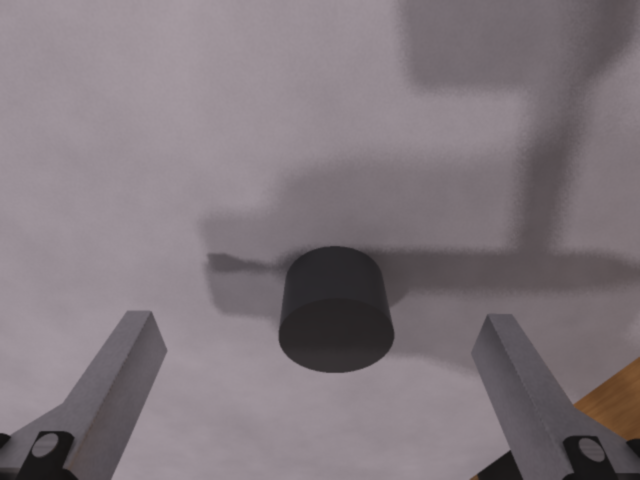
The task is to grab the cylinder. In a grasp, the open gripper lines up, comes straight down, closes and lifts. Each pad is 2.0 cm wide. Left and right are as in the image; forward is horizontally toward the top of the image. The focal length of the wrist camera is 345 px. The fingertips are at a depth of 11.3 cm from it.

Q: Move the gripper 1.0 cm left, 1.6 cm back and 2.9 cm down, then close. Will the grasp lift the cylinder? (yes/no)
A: yes

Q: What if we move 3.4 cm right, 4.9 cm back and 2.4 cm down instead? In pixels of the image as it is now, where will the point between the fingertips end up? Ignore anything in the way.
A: (392, 361)

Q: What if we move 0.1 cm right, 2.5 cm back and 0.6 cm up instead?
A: (321, 394)
